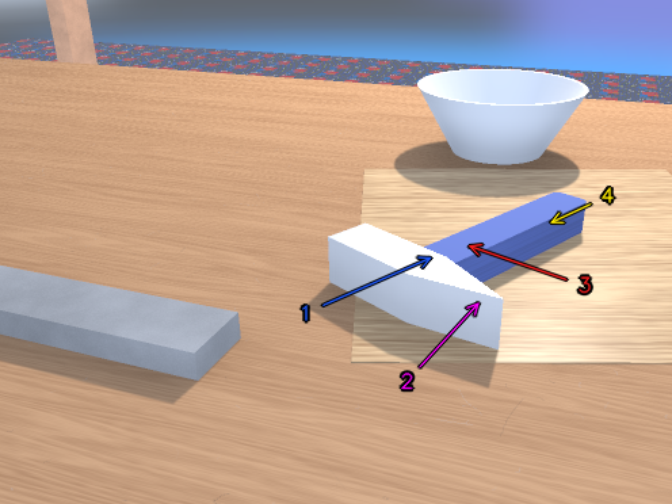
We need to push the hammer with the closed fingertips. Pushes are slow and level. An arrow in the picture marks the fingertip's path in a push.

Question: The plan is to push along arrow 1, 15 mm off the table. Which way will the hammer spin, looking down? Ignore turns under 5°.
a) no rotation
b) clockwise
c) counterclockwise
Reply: b
